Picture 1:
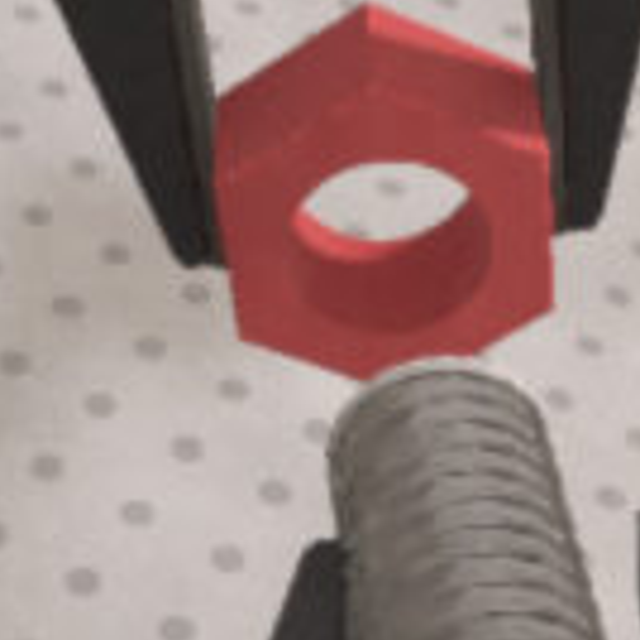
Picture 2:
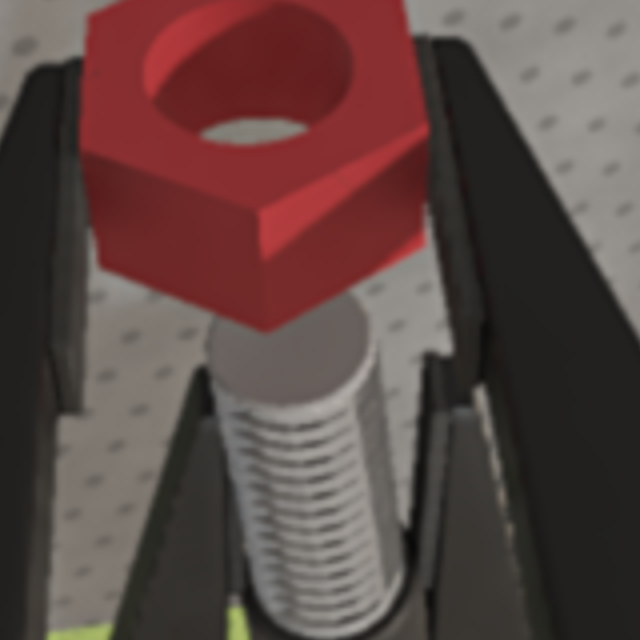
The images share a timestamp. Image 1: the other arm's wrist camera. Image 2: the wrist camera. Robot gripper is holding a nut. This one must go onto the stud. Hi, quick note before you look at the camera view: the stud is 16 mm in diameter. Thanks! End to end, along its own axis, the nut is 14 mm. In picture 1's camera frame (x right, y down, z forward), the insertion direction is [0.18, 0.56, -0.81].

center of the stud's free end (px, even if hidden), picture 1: (435, 441)
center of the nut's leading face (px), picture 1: (390, 251)
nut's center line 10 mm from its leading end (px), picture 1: (384, 182)
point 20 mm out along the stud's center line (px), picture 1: (400, 279)
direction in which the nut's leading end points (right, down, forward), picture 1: [0.11, 0.57, -0.81]
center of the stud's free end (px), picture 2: (289, 338)
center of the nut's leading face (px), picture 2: (257, 190)
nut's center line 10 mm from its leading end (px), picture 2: (251, 100)
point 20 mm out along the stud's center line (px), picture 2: (264, 183)
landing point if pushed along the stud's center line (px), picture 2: (285, 356)
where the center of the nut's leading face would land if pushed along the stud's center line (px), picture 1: (425, 421)
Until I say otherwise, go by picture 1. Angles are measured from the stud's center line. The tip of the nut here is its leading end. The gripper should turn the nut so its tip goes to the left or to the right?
So the tip goes to the right.
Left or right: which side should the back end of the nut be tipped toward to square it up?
Left
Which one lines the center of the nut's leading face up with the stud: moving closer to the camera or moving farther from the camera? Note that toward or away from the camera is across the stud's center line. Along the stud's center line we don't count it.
farther
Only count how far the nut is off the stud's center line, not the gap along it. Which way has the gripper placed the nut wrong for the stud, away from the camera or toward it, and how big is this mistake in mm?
Toward the camera, 2.0 mm.
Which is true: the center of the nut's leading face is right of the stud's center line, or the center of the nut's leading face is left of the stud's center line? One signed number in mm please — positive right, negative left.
-0.4
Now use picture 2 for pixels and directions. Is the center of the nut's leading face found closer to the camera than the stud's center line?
yes
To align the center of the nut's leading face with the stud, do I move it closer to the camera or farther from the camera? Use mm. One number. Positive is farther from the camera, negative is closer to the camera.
1.9
